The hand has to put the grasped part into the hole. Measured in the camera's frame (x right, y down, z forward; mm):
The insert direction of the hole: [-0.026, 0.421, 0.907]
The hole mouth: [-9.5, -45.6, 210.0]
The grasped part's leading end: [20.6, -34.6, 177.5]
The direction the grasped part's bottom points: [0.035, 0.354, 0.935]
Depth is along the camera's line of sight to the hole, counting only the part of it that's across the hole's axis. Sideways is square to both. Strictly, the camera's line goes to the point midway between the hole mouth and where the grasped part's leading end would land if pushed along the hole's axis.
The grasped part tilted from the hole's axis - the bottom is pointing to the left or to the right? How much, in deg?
3 degrees right
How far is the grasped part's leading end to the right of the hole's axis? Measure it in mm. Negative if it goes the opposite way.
31.3
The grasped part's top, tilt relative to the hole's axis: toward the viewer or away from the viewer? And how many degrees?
4 degrees toward
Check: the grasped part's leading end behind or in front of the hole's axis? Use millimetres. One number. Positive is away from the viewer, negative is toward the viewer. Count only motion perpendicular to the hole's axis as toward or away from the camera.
-21.1
